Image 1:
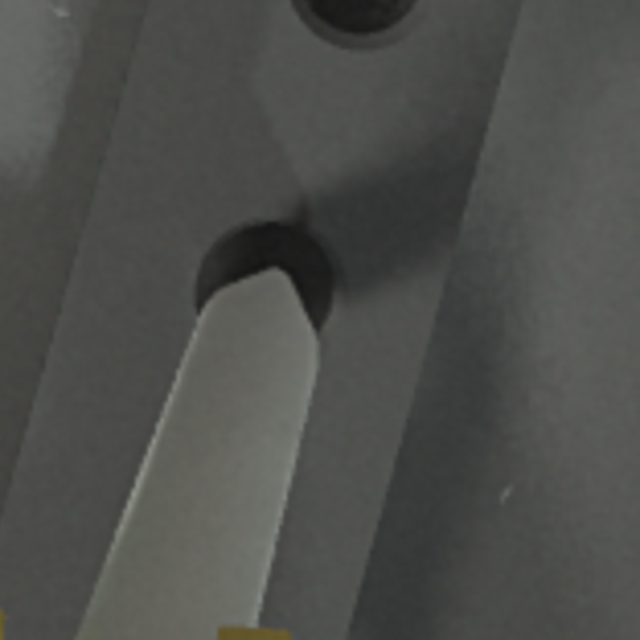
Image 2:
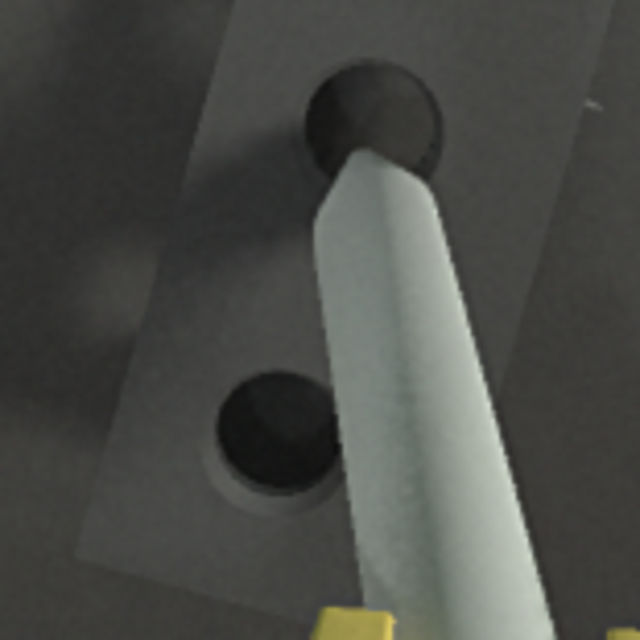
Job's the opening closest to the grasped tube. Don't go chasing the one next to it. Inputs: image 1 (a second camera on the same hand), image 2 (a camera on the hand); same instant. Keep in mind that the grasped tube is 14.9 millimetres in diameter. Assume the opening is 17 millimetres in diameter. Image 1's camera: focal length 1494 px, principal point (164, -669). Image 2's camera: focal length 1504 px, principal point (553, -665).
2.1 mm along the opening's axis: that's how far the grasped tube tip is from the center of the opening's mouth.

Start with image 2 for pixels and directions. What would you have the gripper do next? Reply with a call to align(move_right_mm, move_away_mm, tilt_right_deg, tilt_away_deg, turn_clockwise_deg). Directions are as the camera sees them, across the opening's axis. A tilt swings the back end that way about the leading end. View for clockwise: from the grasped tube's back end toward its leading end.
align(-0.1, -2.7, -14, 2, 0)
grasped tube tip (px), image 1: (276, 283)
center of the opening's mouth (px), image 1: (271, 294)
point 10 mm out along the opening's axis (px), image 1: (277, 344)
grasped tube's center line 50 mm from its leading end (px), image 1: (186, 573)
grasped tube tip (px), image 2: (361, 163)
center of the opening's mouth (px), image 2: (367, 133)
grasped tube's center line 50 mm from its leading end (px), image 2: (425, 469)
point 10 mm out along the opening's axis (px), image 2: (356, 179)
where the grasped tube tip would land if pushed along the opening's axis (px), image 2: (363, 153)
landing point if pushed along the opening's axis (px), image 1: (275, 274)

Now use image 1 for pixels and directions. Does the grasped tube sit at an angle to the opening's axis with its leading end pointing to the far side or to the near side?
far side

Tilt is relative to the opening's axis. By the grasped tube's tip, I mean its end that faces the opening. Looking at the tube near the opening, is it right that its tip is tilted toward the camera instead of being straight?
No
